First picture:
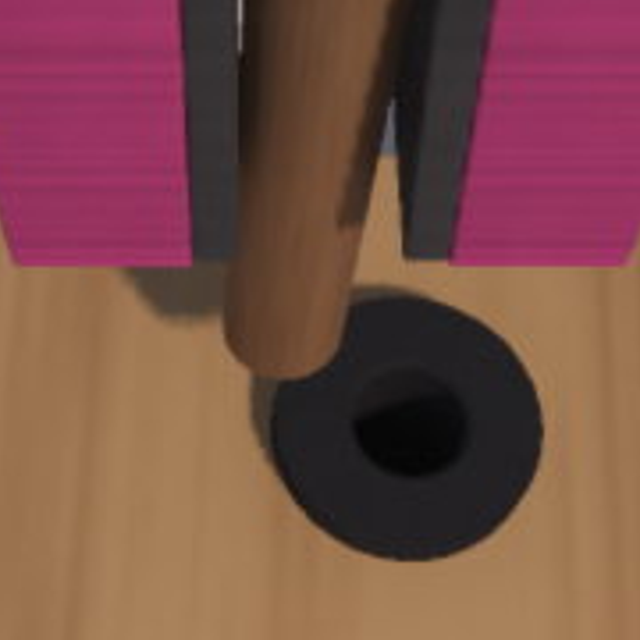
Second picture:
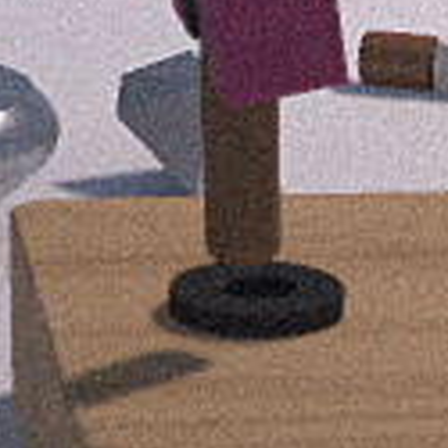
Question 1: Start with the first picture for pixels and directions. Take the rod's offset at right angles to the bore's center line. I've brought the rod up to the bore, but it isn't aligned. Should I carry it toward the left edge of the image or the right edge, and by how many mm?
The right edge, 9.9 mm
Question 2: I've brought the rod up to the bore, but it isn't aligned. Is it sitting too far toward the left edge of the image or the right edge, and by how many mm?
The left edge, 9.9 mm
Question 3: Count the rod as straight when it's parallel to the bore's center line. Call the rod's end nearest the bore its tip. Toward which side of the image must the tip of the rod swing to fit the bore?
Left
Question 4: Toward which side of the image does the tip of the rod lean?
Right
